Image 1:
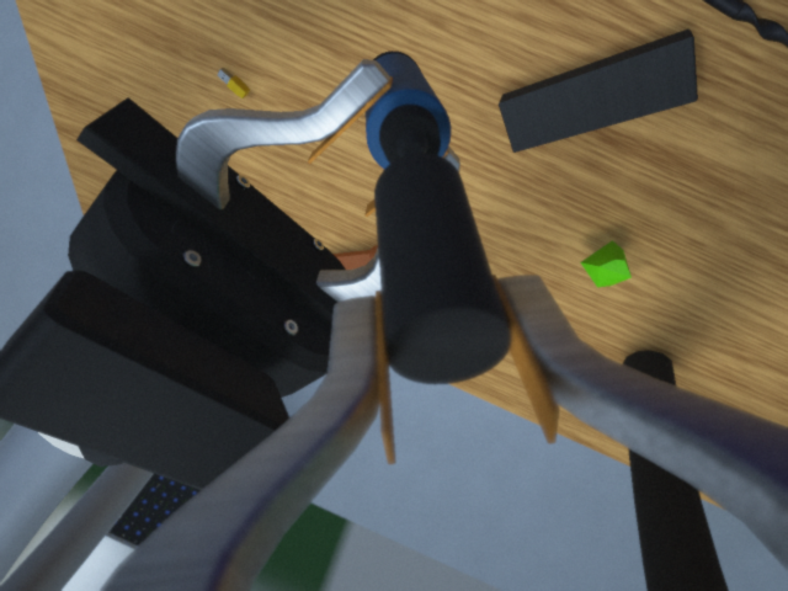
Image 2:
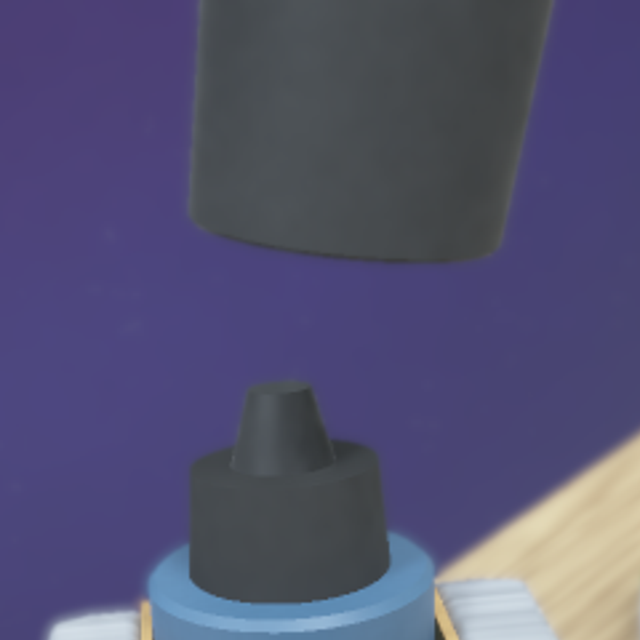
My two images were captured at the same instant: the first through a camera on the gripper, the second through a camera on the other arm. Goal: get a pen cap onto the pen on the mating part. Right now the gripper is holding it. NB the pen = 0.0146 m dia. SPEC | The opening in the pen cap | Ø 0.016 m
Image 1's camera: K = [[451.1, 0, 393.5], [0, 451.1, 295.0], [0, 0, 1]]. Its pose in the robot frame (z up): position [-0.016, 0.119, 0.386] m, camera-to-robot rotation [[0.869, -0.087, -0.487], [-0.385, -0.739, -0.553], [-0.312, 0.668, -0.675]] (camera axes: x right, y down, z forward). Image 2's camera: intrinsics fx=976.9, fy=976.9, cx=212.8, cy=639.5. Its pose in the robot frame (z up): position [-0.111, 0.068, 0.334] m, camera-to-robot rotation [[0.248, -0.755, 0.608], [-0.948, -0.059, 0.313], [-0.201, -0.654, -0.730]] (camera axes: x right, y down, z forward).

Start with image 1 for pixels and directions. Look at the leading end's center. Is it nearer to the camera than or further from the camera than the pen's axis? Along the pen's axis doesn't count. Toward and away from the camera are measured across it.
Further

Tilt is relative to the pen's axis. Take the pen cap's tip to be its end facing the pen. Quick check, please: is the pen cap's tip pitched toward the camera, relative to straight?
Yes

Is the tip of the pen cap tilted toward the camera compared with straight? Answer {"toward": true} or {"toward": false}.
{"toward": true}

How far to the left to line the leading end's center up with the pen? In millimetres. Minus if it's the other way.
-1.5

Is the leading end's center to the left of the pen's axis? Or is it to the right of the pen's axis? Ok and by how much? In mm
Left, 1.5 mm
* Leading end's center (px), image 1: (418, 192)
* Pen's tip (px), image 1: (414, 152)
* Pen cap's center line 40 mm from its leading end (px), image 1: (447, 345)
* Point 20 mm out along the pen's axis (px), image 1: (425, 187)
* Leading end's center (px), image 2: (342, 231)
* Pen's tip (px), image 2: (279, 387)
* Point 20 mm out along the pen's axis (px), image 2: (259, 41)
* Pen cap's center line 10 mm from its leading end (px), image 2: (368, 35)
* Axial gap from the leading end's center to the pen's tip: 9.5 mm
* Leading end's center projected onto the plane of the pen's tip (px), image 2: (346, 391)
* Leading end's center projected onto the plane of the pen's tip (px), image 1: (414, 176)

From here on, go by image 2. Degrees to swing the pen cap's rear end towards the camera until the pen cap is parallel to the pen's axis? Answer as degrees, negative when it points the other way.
-6.2

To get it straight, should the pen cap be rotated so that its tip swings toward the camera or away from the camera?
Toward the camera
